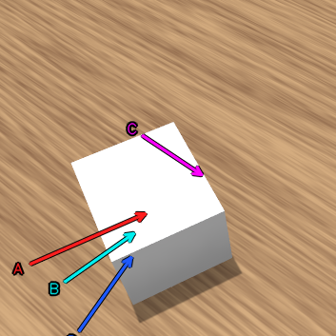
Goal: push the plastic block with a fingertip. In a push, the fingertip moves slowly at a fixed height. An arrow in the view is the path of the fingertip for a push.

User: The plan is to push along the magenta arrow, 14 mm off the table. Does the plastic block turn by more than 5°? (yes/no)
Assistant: yes
